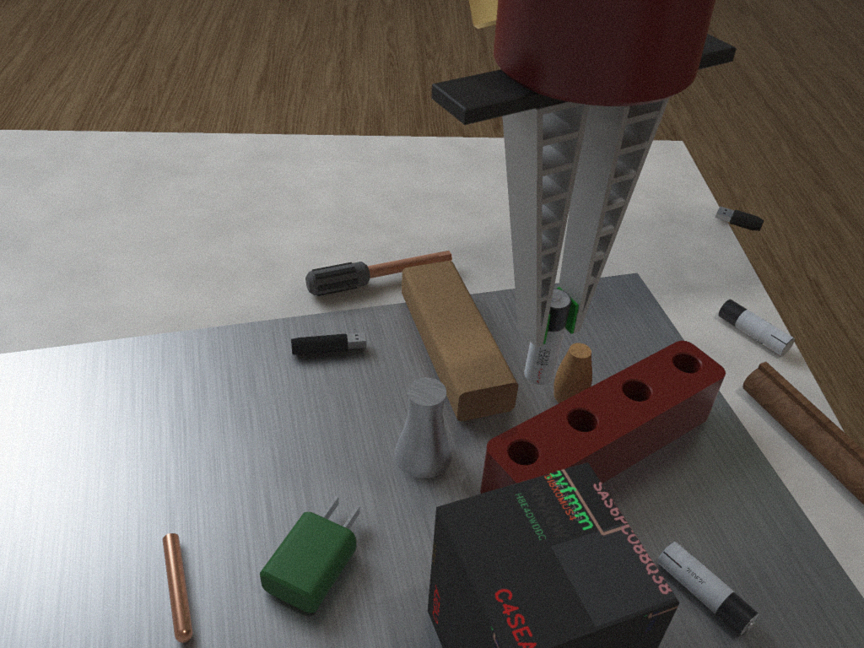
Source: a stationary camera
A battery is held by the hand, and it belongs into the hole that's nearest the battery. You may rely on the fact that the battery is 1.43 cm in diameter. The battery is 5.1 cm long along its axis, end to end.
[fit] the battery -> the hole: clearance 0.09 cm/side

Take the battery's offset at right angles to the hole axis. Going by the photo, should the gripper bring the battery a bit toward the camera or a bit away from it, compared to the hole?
A bit toward the camera, 10.6 mm.
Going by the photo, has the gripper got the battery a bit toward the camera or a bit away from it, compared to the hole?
A bit away from the camera, 10.6 mm.
